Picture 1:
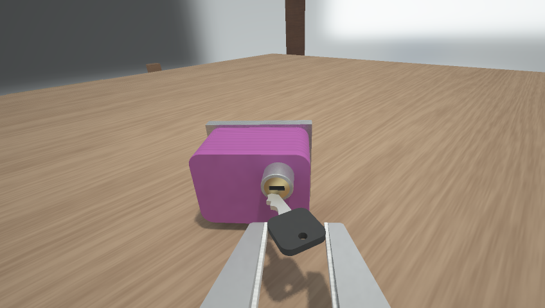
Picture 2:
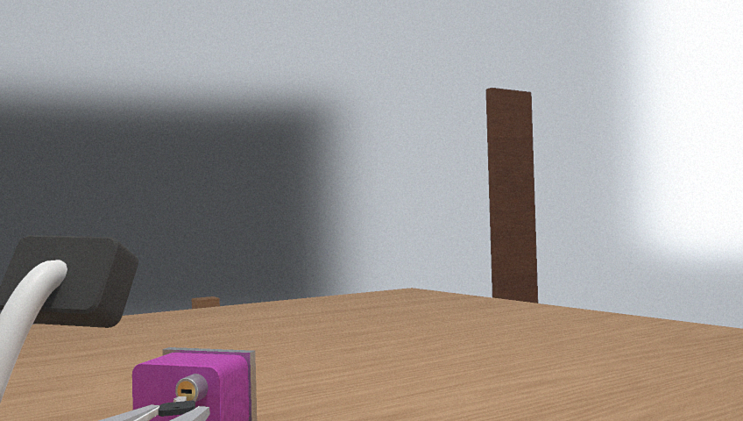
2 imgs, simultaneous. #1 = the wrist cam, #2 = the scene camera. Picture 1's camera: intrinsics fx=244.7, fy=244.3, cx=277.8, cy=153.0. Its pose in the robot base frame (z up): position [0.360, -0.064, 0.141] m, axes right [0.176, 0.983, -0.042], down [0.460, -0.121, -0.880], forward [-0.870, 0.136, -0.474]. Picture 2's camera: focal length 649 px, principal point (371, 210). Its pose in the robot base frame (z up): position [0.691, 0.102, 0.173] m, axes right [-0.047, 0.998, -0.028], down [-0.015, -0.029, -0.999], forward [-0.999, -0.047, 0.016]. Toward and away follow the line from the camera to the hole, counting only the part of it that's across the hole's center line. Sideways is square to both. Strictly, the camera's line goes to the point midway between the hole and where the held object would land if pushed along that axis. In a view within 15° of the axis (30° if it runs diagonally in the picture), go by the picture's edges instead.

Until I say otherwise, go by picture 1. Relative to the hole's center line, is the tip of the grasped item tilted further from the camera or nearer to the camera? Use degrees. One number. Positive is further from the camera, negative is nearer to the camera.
+9

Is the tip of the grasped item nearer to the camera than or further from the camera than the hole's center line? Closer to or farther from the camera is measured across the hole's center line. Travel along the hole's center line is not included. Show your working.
Picture 1: tip at (269, 196), hole at (276, 188)
Picture 2: tip at (180, 398), hole at (186, 391)
Let g be the gap along the axis, d the offset away from picture 1's camera, and s the offset to the right in picture 1
s ≈ -3.1 mm
In picture 1 it looks 4.9 mm out along the axis: 0.6 g + 0.8 d + 0.02 s = 4.9
In picture 2 it looks 2.6 mm across the axis (down is positive): 0.83 d + 0.56 s = 2.6
Solving: g = 1.3 mm, d = 5.2 mm
So: Further

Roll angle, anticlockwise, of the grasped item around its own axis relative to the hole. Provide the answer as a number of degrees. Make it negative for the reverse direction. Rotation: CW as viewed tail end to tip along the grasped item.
+2

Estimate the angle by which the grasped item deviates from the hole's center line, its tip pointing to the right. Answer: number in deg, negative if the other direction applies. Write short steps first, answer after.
Tip at (269, 196)
30 mm back along its center line: (296, 230)
If it were straight, that would be at (262, 238)
The difference has a component of 32.5 px to the right
At about 2.23 px/mm, that's 32.5 / 2.23 = 14.6 mm
Its tail end leans asin(14.6 / 30) = 29° that way, so its tip points to the left
So: -29
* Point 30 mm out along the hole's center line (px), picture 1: (270, 229)
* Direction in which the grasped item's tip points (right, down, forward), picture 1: [-0.43, -0.37, 0.83]
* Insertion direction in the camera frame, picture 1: [0.09, -0.48, 0.88]
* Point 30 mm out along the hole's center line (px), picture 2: (159, 403)
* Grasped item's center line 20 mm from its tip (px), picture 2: (178, 404)
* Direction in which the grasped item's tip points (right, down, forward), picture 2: [-0.21, 0.07, 0.97]
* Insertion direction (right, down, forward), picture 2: [0.31, 0.01, 0.95]
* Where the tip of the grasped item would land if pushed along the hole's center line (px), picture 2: (181, 397)
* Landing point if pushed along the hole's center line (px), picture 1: (270, 194)
